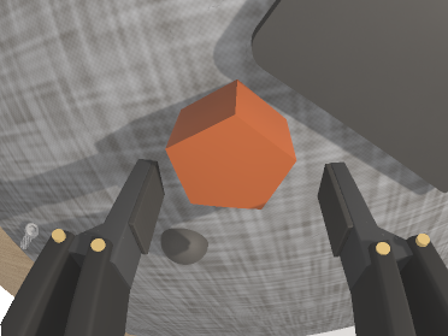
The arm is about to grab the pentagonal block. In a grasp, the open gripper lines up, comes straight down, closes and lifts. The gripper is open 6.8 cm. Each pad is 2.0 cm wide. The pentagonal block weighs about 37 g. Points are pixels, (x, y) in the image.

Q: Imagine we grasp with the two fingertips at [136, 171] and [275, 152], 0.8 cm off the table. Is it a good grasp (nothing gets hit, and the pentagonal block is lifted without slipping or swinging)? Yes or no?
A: No
